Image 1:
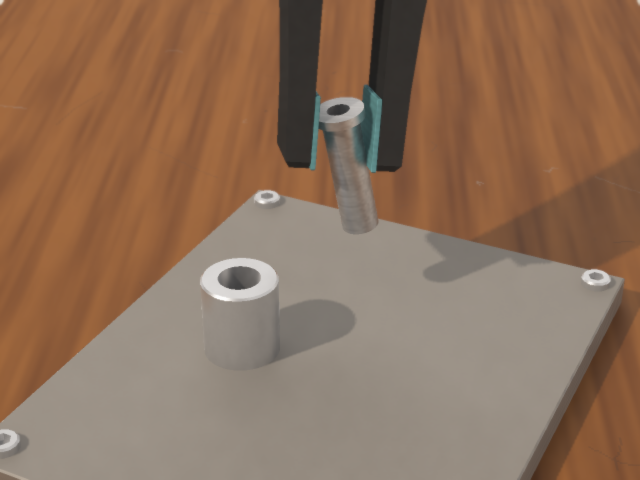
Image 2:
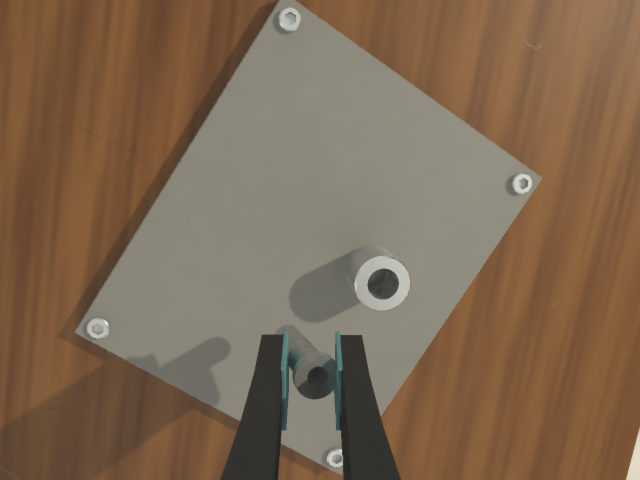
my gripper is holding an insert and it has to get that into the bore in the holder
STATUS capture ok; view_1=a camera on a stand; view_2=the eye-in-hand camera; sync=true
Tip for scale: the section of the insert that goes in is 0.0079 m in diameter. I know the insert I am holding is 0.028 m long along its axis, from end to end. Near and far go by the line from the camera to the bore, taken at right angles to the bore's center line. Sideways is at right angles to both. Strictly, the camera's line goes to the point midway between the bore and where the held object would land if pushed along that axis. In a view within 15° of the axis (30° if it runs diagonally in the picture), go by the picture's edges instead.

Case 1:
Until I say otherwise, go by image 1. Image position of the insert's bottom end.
(360, 223)

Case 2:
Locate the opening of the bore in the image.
(239, 277)

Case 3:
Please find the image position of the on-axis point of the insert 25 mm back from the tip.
(340, 123)

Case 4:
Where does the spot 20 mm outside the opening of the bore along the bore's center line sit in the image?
(235, 192)

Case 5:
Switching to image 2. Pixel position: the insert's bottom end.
(287, 338)

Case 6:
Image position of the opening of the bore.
(383, 284)

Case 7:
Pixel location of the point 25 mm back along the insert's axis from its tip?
(313, 371)

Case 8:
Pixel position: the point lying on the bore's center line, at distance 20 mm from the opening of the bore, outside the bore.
(401, 304)

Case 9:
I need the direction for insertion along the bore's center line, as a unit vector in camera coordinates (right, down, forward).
[-0.12, -0.17, 0.98]

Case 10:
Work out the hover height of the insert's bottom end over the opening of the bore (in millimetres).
2.9 mm

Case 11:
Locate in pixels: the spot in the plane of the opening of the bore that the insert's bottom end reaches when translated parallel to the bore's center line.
(287, 334)

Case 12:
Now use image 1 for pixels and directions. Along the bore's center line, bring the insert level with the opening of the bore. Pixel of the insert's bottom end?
(360, 235)

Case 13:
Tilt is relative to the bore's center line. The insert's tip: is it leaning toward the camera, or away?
away

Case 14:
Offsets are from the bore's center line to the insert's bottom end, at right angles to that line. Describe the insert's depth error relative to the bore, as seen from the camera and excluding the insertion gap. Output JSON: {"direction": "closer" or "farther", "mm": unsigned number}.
{"direction": "farther", "mm": 16.4}

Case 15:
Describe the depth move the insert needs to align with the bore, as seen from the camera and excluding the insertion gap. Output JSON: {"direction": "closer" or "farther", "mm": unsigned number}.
{"direction": "closer", "mm": 16.4}

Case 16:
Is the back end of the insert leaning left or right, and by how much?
Left, 10.3°

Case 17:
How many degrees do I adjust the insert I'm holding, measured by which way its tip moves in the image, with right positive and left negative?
-10.3°
